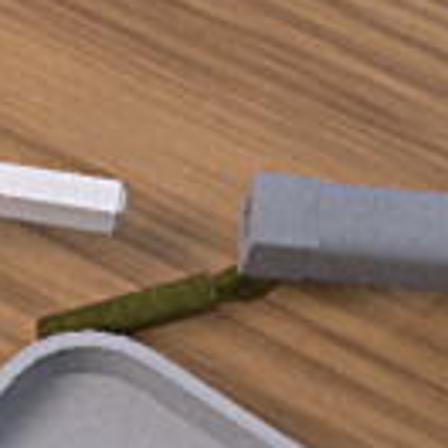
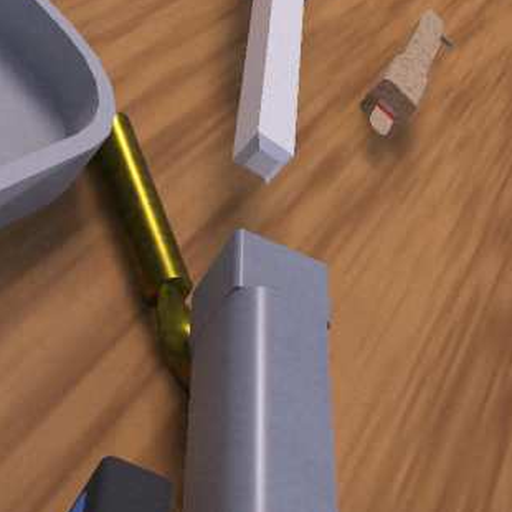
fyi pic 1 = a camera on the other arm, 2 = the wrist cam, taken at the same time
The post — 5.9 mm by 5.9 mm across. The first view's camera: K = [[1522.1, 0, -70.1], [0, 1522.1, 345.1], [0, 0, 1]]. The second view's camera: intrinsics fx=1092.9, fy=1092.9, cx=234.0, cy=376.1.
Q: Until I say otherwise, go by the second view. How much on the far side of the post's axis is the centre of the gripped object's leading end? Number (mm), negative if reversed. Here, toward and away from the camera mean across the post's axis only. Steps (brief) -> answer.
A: The second view: leading end at [258, 279], post at [262, 163]
The first view: leading end at [246, 223], post at [124, 209]
Let g be the gap along the axis, d the offset away from the second view's camera, and s the offset to the right in the second view
s ≈ 1.0 mm
In the second view it looks 13.9 mm out along the axis: 0.56 g + 0.83 d = 13.9
In the first view it looks 19.3 mm out along the axis: 1.0 g - 0.02 d = 19.3
Solving: g = 19.4 mm, d = 3.7 mm
Answer: +3.7
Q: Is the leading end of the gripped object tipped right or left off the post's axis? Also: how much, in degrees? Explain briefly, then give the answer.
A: Leading end at [258, 279]
30 mm back along its center line: [258, 476]
If it were straight, that would be at [241, 468]
The difference has a component of 17.2 px right
At about 9.74 px/mm, that's 17.2 / 9.74 = 1.8 mm
Its rear end leans asin(1.8 / 30) = 3° that way, so its leading end points left
Answer: left, 3°
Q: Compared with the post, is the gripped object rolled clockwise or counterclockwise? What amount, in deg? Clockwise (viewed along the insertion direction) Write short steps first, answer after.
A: Across its leading end, its midline runs from [212, 261] to [303, 298]
Matched to the post, that would run from [216, 256] to [299, 302]
So it's rolled about 8° counterclockwise
Answer: counterclockwise, 8°
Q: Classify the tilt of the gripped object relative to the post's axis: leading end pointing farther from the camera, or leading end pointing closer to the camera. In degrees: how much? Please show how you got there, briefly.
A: Leading end at [258, 279]
30 mm back along its center line: [258, 476]
If it were straight, that would be at [241, 468]
The difference has a component of 6.7 px farther from the camera
At about 6.27 px/mm, that's 6.7 / 6.27 = 1.1 mm
Its rear end leans asin(1.1 / 30) = 2° that way, so its leading end points closer to the camera
Answer: closer, 2°
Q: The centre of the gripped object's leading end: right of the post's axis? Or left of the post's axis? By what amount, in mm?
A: right, 1.0 mm
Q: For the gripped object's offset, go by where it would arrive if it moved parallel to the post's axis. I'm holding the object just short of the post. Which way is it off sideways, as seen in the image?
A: Right.
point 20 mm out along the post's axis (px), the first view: [251, 229]
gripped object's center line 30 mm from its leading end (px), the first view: [438, 243]
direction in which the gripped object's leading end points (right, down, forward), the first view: [-0.99, -0.11, 0.06]
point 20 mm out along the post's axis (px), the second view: [252, 259]
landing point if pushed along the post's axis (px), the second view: [267, 187]
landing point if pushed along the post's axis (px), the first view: [124, 204]
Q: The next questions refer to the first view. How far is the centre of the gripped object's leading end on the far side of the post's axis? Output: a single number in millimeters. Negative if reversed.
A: +3.7
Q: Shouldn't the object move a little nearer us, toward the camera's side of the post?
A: Yes
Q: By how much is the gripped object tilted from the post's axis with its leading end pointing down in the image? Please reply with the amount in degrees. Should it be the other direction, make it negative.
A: +3
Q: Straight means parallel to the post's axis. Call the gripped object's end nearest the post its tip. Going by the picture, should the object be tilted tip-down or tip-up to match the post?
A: tip-up
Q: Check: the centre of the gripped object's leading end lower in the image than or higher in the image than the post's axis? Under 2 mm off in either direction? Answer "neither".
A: neither
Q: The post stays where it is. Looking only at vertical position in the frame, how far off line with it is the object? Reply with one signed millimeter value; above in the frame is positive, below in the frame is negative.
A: +0.7 mm
